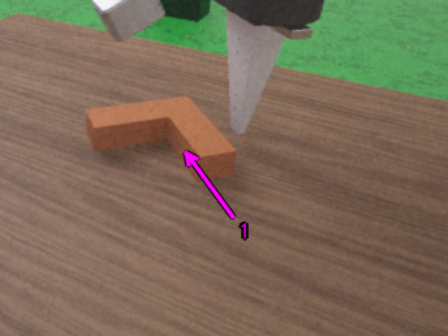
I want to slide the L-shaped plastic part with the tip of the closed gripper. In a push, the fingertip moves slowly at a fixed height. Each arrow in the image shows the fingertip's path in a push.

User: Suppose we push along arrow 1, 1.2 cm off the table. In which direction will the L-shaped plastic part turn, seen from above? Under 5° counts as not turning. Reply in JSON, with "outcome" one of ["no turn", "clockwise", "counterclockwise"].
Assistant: {"outcome": "no turn"}
